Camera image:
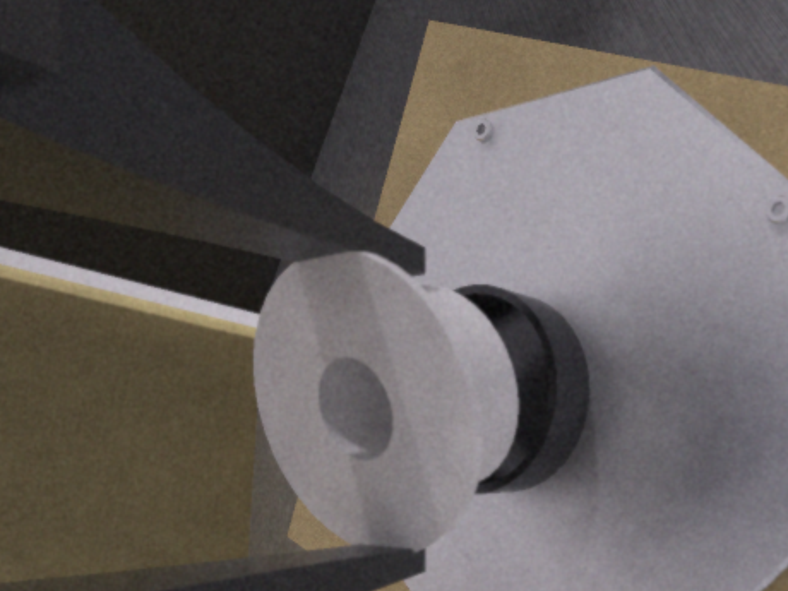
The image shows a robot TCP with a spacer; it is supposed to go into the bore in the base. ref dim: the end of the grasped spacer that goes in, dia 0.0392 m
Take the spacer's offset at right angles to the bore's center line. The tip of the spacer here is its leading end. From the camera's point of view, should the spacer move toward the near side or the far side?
Toward the far side.
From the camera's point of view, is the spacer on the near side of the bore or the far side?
The near side.
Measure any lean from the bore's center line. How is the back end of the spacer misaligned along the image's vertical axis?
Tilted down
